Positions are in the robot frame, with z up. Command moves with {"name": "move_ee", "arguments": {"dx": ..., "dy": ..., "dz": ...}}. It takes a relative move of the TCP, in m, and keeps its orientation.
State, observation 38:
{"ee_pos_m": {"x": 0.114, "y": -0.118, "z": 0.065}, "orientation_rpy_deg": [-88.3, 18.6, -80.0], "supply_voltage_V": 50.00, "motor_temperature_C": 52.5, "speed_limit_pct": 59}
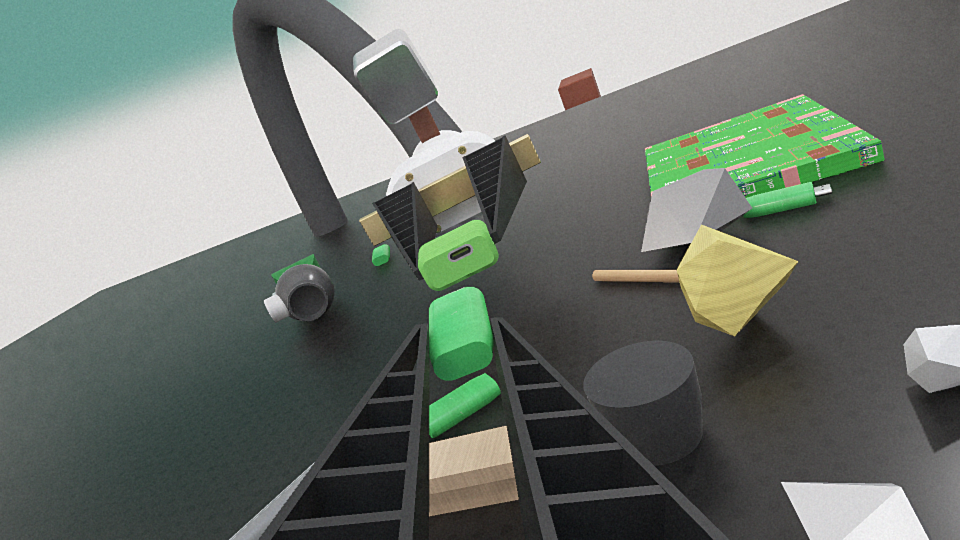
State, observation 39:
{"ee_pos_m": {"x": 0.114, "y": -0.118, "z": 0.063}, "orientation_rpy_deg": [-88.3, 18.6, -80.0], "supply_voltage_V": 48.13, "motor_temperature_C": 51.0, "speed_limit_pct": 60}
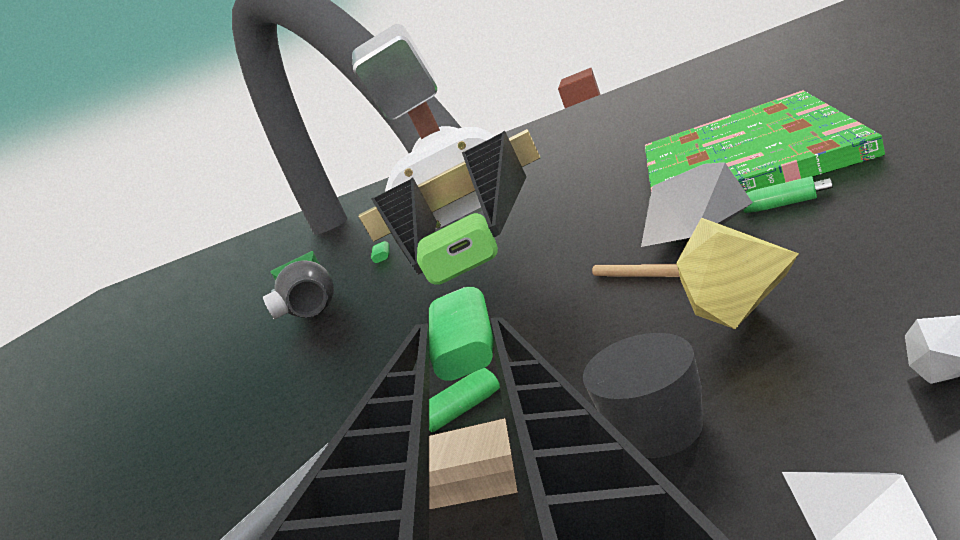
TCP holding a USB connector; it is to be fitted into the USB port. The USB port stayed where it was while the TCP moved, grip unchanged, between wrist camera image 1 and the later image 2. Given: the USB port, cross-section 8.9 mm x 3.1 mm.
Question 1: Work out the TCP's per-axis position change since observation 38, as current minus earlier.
{"x": 0.000, "y": 0.000, "z": -0.002}
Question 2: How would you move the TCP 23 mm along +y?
{"name": "move_ee", "arguments": {"dx": 0.000, "dy": 0.023, "dz": 0.000}}
